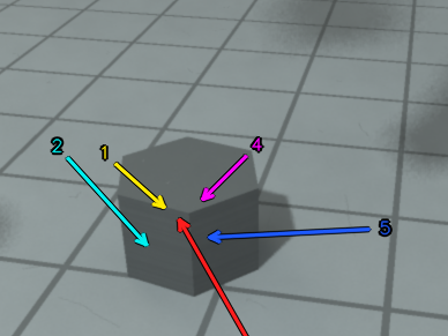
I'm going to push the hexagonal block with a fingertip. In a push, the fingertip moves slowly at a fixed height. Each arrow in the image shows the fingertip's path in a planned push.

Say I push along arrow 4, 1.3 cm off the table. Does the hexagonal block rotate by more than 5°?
No
